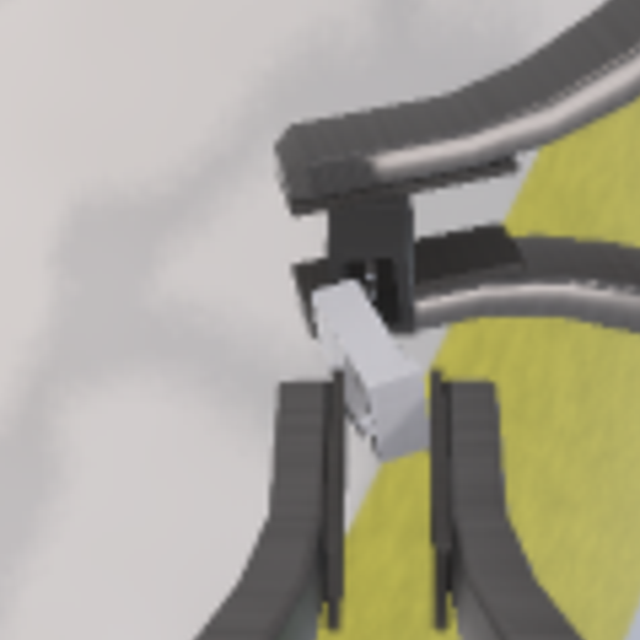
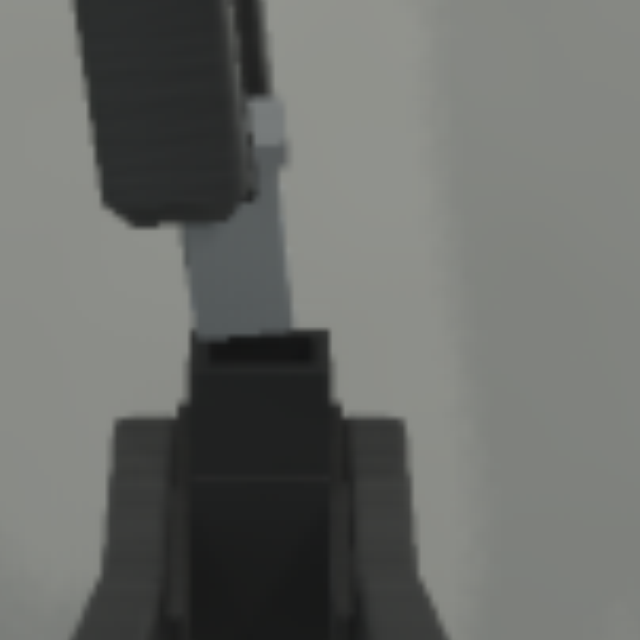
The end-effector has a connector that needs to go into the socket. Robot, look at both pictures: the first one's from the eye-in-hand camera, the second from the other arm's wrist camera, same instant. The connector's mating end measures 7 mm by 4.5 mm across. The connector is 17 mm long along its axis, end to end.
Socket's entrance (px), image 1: (371, 294)
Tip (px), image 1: (337, 313)
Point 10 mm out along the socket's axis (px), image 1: (371, 351)
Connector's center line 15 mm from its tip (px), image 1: (392, 404)
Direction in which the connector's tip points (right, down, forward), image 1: [-0.36, -0.50, 0.79]
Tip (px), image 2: (244, 316)
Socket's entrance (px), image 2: (259, 350)
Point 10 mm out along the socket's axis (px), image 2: (259, 216)
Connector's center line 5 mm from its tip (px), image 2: (237, 264)
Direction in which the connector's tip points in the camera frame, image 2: [0.09, 0.72, 0.69]
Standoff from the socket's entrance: 1 mm
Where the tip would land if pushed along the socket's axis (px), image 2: (244, 330)
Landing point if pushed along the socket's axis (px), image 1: (338, 307)

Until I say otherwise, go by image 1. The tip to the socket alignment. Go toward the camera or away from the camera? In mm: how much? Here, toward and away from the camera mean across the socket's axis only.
Toward, 2 mm

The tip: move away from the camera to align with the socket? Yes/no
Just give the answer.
No

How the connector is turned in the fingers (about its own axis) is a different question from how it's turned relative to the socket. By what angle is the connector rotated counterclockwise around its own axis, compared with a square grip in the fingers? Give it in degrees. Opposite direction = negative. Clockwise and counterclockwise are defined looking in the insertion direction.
8

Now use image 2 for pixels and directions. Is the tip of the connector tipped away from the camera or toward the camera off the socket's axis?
Away

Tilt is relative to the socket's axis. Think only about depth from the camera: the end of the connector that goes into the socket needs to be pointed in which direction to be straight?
Toward the camera
